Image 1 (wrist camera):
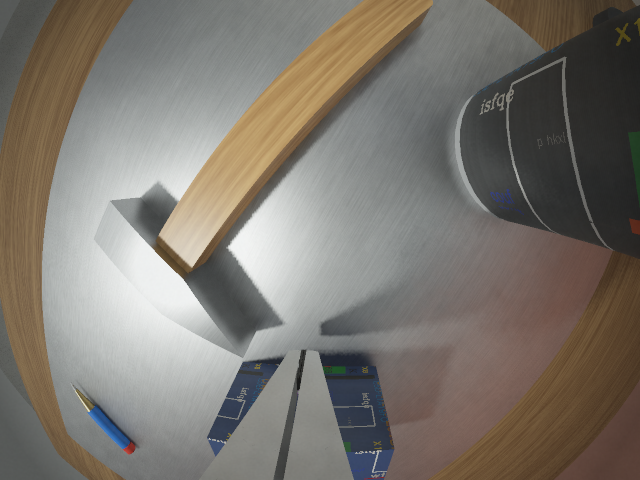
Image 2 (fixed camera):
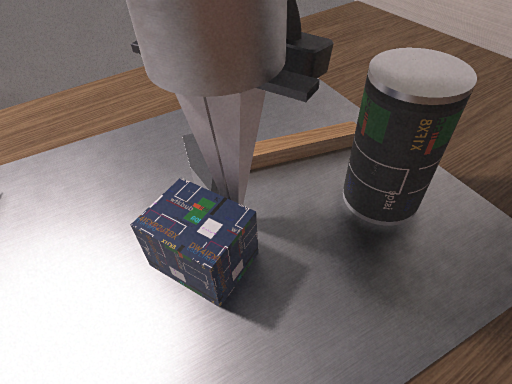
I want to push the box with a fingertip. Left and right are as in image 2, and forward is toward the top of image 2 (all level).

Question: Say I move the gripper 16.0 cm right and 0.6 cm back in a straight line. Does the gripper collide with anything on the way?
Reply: Yes
